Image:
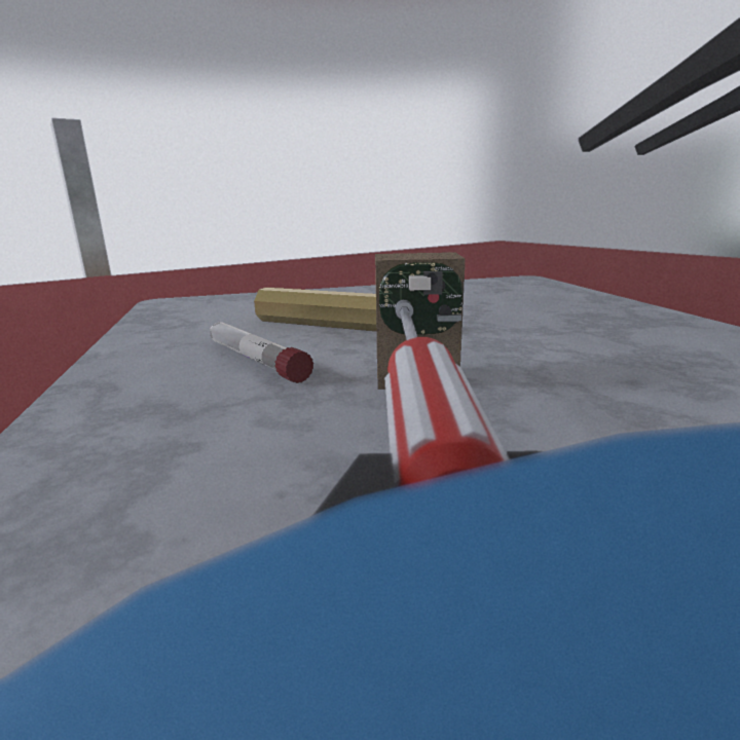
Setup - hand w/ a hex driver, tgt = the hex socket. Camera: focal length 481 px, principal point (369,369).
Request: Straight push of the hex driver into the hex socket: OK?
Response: Yes. It's lined up and straight, so slide it straight in.
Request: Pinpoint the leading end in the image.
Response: (404,311)
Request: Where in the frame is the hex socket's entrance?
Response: (404,310)
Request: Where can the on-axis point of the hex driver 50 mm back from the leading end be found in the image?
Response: (414,345)
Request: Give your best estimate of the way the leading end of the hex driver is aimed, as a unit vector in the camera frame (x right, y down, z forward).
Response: [0.00, -0.34, 0.94]
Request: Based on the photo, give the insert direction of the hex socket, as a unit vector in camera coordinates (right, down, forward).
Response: [0.00, -0.33, 0.94]
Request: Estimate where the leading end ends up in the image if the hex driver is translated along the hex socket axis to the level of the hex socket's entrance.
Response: (404,310)
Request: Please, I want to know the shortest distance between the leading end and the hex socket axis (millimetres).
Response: 0.1 mm
